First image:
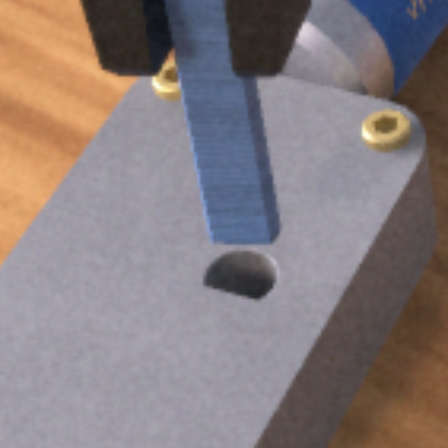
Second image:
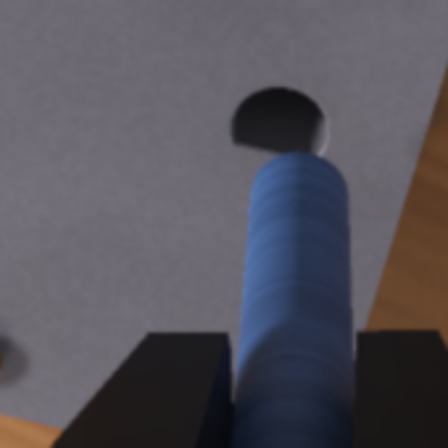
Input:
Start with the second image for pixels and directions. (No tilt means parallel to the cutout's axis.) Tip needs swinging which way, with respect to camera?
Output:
Toward the camera.
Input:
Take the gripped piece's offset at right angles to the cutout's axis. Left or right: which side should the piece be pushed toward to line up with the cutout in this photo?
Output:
left
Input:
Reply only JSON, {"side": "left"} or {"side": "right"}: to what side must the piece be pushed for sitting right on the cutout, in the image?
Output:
{"side": "left"}
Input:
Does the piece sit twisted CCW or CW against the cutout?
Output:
It sits twisted 17.0° CCW.
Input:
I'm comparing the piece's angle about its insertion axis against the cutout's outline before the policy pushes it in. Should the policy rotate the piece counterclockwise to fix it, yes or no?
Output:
No.
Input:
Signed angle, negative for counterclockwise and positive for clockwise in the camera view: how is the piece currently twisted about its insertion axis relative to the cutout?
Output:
-17.0°
